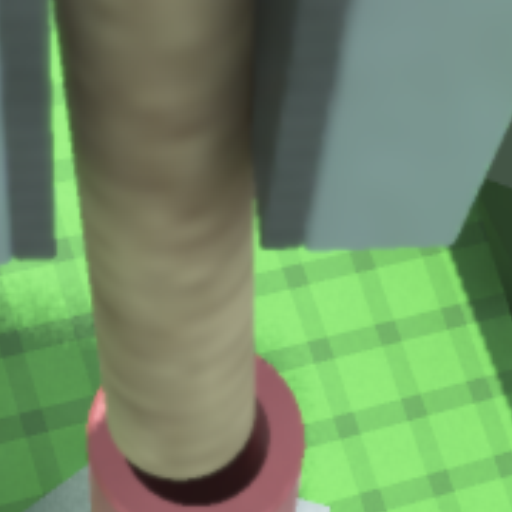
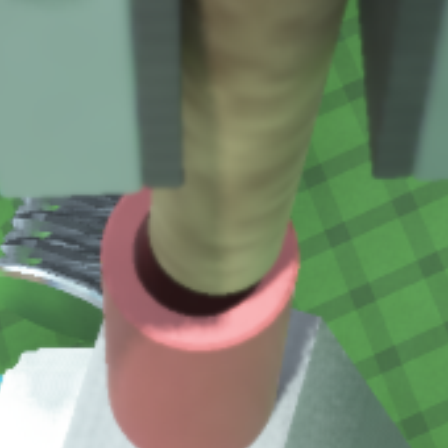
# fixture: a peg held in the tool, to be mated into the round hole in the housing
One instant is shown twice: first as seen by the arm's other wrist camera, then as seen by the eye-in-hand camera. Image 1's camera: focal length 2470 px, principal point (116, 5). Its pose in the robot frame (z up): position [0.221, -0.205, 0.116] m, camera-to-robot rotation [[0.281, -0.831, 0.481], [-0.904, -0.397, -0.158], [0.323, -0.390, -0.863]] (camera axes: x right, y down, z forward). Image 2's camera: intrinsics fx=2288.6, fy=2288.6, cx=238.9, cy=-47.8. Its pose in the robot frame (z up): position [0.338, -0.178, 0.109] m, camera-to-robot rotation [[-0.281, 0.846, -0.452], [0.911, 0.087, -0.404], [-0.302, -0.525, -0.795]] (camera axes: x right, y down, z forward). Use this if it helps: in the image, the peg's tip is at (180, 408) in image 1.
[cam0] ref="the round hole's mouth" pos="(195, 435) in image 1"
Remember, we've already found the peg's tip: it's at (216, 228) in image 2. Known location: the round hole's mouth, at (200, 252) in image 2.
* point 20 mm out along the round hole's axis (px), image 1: (200, 320)
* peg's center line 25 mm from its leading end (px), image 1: (169, 239)
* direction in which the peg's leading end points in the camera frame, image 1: [0.05, 0.53, 0.85]
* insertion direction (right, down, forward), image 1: [0.01, 0.50, 0.86]
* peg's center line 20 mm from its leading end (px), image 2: (234, 130)
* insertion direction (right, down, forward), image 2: [-0.04, 0.46, 0.89]
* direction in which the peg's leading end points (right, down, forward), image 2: [-0.07, 0.43, 0.90]
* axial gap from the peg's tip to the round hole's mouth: 0.52 cm
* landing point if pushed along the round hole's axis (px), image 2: (214, 252)
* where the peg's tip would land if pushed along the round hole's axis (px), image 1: (179, 435)
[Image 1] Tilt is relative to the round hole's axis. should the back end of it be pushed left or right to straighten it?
right
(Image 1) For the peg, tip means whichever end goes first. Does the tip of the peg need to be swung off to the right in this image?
No.
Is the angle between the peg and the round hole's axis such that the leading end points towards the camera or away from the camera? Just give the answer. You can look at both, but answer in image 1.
towards
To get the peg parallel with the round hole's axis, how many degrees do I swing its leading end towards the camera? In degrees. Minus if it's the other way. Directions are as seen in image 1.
-1.7
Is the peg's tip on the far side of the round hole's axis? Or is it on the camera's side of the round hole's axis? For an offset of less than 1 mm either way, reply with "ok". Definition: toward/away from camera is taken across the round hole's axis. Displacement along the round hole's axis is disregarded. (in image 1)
ok
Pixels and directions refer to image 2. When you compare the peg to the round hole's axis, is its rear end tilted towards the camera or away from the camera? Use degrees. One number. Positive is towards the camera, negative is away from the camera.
+1.7
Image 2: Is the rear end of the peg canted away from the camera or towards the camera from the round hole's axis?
towards
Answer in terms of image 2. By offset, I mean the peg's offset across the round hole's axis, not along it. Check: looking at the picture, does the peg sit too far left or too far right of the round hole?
Too far right
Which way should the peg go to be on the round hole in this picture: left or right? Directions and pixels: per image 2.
left
